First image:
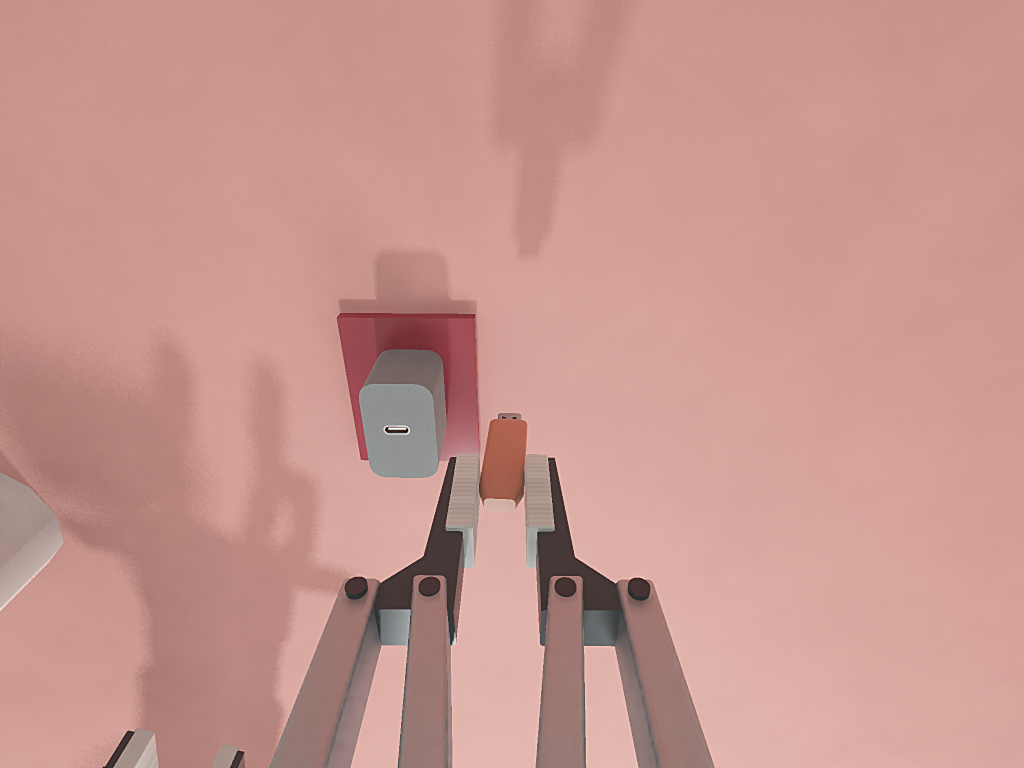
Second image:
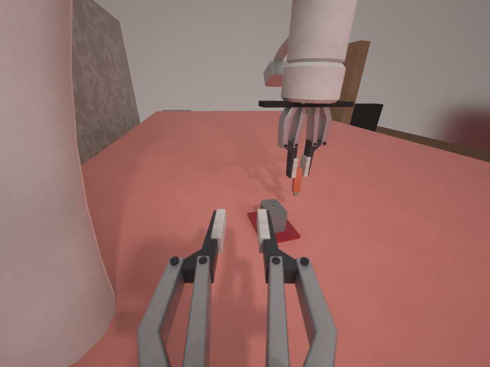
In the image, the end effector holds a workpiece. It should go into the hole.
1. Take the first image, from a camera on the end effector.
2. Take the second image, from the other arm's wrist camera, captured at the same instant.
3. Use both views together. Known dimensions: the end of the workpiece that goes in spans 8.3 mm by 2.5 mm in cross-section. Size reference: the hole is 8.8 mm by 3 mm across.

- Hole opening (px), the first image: [396, 430]
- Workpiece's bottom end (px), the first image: [509, 415]
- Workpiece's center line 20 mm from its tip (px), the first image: [506, 449]
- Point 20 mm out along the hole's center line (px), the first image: [384, 463]
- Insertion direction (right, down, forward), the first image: [0.00, -0.48, 0.87]
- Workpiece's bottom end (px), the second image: [295, 195]
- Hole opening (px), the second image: [272, 206]
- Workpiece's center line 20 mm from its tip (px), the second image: [296, 183]
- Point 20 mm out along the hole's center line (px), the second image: [273, 194]
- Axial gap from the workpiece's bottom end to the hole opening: 6 mm
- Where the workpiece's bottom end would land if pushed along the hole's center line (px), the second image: [294, 198]
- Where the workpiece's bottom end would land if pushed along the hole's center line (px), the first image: [510, 406]
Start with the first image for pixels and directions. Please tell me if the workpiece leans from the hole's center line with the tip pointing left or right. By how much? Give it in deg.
3.1 degrees right
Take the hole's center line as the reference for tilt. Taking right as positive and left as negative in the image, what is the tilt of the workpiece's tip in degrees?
3.1°
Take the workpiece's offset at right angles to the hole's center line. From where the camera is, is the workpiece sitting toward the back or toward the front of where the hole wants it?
front
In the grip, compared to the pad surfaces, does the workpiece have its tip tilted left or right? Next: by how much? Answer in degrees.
3.1 degrees right
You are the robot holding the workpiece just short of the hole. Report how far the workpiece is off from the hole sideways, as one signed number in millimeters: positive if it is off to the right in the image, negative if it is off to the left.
+39 mm
